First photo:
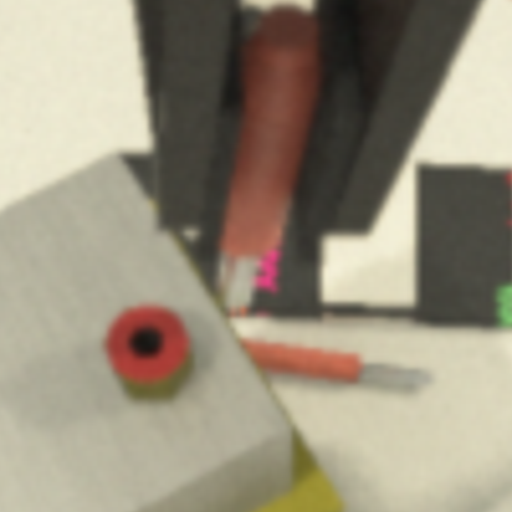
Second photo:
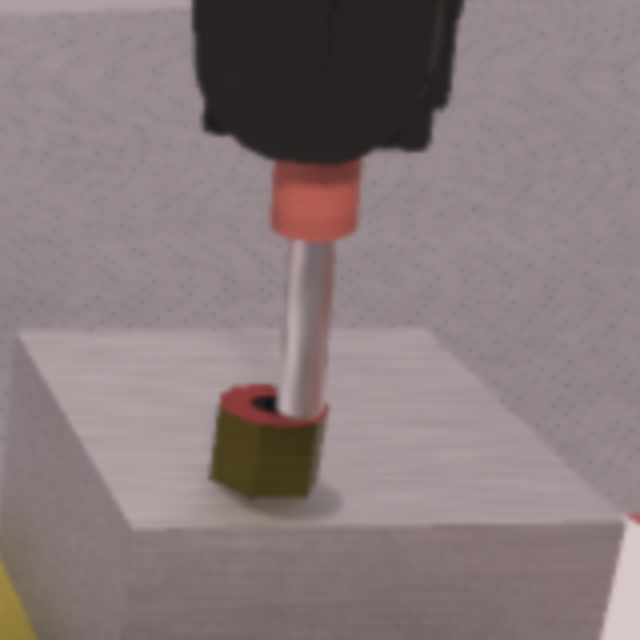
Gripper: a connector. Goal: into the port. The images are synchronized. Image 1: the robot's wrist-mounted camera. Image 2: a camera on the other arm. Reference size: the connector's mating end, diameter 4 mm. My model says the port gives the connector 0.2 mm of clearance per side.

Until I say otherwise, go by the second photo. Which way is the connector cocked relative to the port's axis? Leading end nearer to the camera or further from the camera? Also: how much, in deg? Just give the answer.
7° further
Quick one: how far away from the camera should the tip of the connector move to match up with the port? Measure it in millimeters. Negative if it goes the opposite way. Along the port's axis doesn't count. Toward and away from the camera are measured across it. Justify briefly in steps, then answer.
The second photo: leading end at [299, 412], port at [273, 405]
The first photo: leading end at [233, 296], port at [146, 342]
Let g be the gap along the axis, d the offset away from the second photo's camera, and s the offset to the right in the second photo
s ≈ 2.3 mm
In the second photo it looks -0.4 mm out along the axis: 0.93 g + 0.37 d = -0.4
In the first photo it looks 11.1 mm across the axis (right is positive): -0.99 d + 0.11 s = 11.1
Solving: g = 3.9 mm, d = -11.0 mm
So: 11.0
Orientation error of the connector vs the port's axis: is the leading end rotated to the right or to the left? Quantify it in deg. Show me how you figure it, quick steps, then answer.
Leading end at [299, 412]
20 mm back along its center line: [314, 202]
If it were straight, that would be at [332, 194]
The difference has a component of 16.5 px to the left
At about 12.3 px/mm, that's 16.5 / 12.3 = 1.3 mm
Its back end leans asin(1.3 / 20) = 4° that way, so its leading end points to the right
So: 4° right
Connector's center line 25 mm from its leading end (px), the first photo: [253, 197]
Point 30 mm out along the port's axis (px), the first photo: [114, 218]
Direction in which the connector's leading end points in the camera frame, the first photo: [-0.02, 0.38, 0.92]
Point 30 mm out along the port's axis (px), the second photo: [319, 89]
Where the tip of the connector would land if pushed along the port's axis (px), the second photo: [293, 453]
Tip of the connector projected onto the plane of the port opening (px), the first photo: [234, 310]
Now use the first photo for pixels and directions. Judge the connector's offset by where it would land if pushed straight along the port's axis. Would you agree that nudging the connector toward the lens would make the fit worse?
No
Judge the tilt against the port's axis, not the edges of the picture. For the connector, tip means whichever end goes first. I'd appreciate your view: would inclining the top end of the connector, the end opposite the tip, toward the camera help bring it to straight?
No
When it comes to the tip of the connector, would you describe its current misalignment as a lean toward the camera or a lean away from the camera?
Away
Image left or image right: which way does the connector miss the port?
Image right
